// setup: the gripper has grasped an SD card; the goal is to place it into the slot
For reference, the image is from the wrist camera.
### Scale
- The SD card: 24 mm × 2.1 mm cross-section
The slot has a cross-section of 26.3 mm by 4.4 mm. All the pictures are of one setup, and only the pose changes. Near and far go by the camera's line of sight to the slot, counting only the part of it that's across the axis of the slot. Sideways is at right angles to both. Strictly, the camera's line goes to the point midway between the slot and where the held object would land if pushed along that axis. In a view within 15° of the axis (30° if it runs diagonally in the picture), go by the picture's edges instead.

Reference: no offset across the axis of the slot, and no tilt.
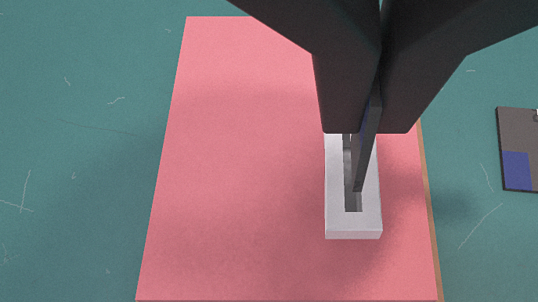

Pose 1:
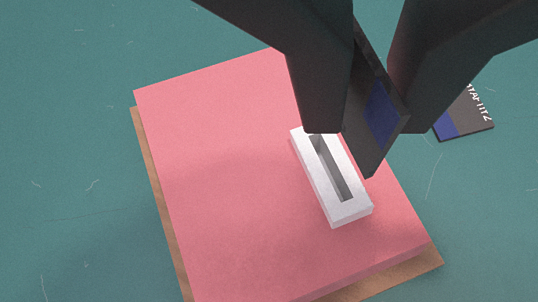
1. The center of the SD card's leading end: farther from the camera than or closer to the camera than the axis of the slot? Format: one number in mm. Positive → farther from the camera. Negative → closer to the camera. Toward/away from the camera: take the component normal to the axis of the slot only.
-8.2
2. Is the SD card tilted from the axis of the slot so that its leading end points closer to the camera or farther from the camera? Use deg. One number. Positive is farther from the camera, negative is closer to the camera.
+8
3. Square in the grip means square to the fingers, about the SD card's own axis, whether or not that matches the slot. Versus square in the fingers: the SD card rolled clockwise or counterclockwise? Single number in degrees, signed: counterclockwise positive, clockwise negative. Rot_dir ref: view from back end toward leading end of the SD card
+25
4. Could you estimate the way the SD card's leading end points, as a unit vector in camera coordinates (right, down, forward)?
[-0.06, 0.29, 0.95]

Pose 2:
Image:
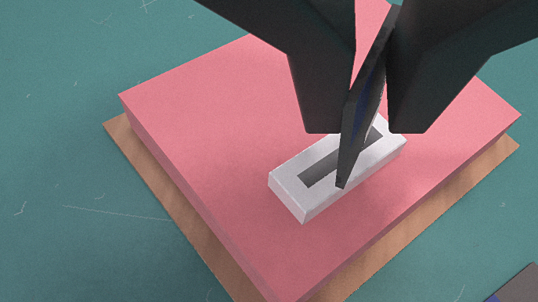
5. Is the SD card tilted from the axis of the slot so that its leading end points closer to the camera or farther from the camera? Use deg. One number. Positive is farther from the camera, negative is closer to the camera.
+6
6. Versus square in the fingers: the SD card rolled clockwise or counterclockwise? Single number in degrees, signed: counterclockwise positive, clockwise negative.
-24
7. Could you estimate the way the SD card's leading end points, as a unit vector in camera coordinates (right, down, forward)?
[0.00, 0.43, 0.90]

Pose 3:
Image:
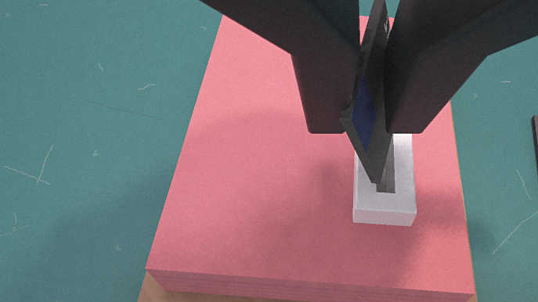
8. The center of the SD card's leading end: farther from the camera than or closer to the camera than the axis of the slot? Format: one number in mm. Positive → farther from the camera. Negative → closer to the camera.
+0.2
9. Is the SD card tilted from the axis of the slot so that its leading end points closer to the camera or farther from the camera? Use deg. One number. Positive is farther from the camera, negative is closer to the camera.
+17
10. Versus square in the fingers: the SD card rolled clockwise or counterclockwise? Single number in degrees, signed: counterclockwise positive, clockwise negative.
-17
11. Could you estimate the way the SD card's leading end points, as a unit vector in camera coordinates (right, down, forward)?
[0.29, 0.32, 0.90]

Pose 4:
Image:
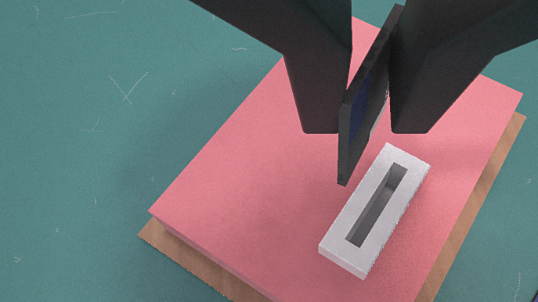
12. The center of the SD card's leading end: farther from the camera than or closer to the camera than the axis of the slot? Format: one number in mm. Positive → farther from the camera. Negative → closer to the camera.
+7.8
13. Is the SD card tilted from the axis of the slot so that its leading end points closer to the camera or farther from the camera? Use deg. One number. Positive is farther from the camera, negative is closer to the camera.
+2
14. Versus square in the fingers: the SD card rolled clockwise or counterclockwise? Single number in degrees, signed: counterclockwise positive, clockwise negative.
-26
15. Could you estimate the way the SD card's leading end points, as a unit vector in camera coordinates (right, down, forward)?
[0.04, 0.40, 0.92]

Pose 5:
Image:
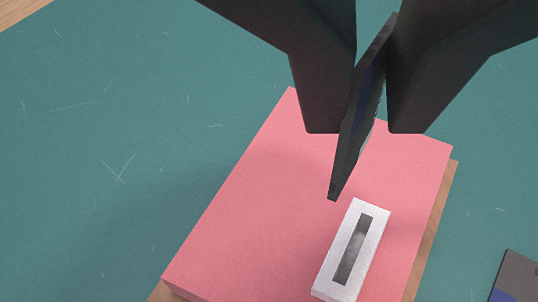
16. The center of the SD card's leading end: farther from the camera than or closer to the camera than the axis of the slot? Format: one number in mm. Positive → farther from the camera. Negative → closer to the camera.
0.0
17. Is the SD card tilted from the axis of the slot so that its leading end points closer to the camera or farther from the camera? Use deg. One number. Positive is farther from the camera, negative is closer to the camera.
-10
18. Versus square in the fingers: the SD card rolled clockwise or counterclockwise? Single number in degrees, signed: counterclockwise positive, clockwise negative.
-24
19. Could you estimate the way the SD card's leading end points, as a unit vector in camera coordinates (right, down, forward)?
[-0.09, 0.65, 0.76]

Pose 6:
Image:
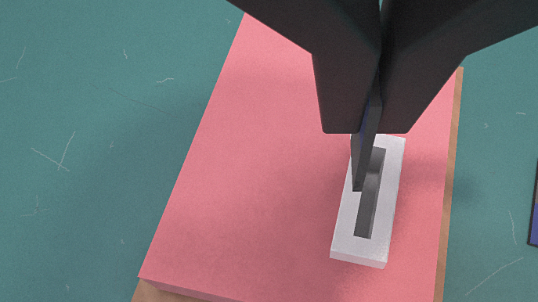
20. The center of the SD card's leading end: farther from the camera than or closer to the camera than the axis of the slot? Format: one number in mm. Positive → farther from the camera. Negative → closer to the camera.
+5.1
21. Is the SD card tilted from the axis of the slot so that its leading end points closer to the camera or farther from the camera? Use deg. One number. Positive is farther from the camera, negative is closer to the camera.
0
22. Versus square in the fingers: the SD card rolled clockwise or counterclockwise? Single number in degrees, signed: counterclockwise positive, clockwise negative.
0
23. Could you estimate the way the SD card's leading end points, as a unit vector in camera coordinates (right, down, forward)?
[0.00, 0.43, 0.90]

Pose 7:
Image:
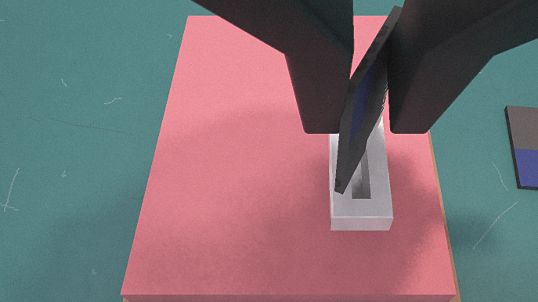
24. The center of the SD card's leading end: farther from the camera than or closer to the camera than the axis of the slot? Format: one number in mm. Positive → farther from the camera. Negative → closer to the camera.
-1.9
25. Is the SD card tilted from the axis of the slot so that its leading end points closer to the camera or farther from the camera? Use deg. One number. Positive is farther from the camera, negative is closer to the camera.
0
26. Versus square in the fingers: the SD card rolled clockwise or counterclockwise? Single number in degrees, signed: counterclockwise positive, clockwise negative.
-26
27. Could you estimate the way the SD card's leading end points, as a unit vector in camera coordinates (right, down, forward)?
[0.00, 0.51, 0.86]
